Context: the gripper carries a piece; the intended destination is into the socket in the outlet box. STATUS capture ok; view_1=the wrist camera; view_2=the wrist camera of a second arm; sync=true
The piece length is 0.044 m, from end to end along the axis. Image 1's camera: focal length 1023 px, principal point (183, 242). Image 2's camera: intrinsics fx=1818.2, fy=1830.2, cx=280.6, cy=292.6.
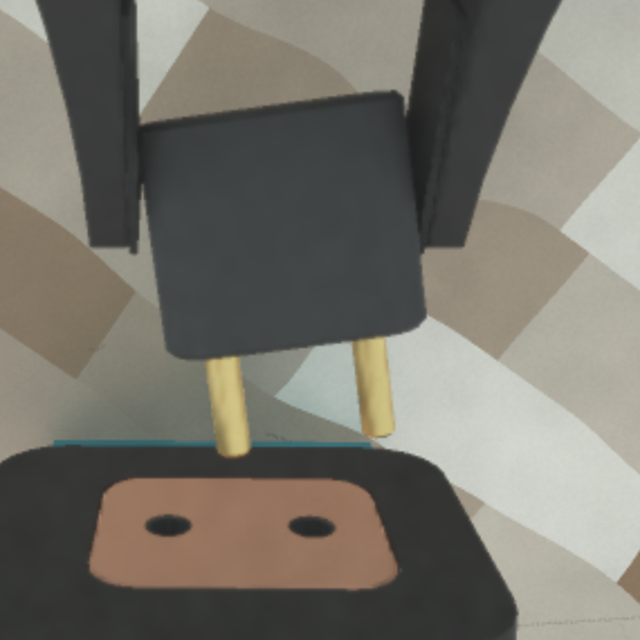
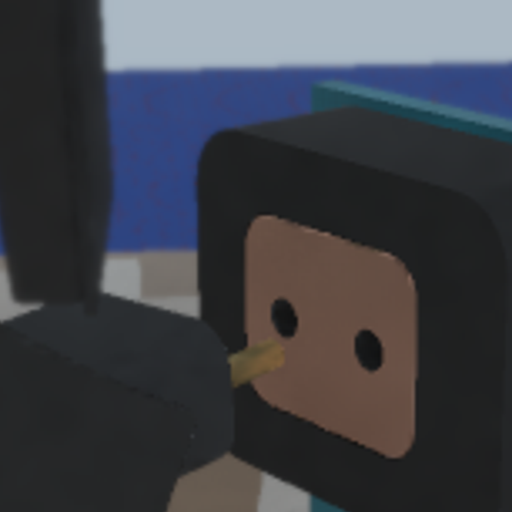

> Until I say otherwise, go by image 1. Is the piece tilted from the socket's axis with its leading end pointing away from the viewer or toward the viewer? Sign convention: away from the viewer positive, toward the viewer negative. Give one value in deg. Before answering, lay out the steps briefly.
If it were straight, the piece would be seen about 68° from end-on
It's seen about 70° from end-on
Its back end leans 70 - 68 = 2° away from the viewer, so its leading end points toward the viewer
=> -2

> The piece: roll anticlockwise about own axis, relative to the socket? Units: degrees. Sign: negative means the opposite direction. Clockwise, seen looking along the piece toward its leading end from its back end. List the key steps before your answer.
Across its leading end, its midline runs from (218, 454) to (395, 431)
Matched to the socket, that would run from (218, 454) to (395, 432)
So it's rolled about 1° anticlockwise
=> 1

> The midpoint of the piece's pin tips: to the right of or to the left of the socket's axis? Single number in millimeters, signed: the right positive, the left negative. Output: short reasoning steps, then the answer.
Leading end at (306, 443), socket at (240, 526)
Gap along the axis ≈ 11.5 mm
Pushed straight in, it lands at (304, 525)
Its miss has a component of 64.5 px to the right
Scale that way ≈ 7.57 px/mm
Offset = 64.5 / 7.57 = 8.5 mm
=> 8.5

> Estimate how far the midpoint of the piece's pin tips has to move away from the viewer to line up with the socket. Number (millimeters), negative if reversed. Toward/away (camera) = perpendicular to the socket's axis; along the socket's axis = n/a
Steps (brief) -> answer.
Image 1: leading end at (306, 443), socket at (240, 526)
Image 2: leading end at (228, 339), socket at (325, 333)
Let g be the gap along the axis, d the offset away from image 1's camera, and s the offset to the right in image 1
s ≈ 8.5 mm
In image 1 it looks 10.7 mm out along the axis: 0.89 g + 0.45 d - 0.02 s = 10.7
In image 2 it looks -3.2 mm across the axis (down is positive): 0.87 d - 0.49 s = -3.2
Solving: g = 11.7 mm, d = 1.1 mm
=> -1.1

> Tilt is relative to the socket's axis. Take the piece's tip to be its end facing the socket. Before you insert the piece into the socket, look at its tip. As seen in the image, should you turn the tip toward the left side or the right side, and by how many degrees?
The left side, 8 degrees

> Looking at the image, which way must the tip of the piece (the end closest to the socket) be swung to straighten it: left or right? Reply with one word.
left

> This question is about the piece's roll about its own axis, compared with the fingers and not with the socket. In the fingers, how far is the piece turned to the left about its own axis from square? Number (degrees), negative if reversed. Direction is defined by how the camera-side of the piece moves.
0
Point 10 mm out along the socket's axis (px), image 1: (241, 455)
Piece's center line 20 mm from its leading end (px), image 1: (288, 294)
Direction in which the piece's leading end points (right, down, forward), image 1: [0.14, 0.98, 0.14]
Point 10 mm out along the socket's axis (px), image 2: (273, 348)
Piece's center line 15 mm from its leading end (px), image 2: (155, 370)
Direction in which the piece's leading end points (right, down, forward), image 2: [0.67, -0.28, 0.69]
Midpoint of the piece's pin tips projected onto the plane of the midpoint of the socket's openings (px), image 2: (288, 322)

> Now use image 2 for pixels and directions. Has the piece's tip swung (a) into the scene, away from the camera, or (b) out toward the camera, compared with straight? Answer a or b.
a

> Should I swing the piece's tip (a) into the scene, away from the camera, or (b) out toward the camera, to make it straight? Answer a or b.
b
